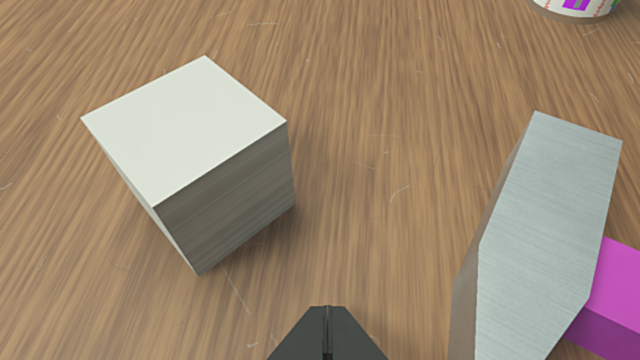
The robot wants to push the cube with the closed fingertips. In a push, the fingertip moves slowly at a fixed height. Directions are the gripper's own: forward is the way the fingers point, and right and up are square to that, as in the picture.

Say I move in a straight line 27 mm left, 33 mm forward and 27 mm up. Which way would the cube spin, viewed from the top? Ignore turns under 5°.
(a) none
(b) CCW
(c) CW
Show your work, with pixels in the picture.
The push goes from [327, 311] to [261, 205].
In the picture, it goes mostly up.
The center of mass is at [201, 165]. Projected to the push's height, it's at [213, 193].
The push's line passes right of the center of mass.
Pushing up, right of the center of mass, turns it counterclockwise.
Answer: b
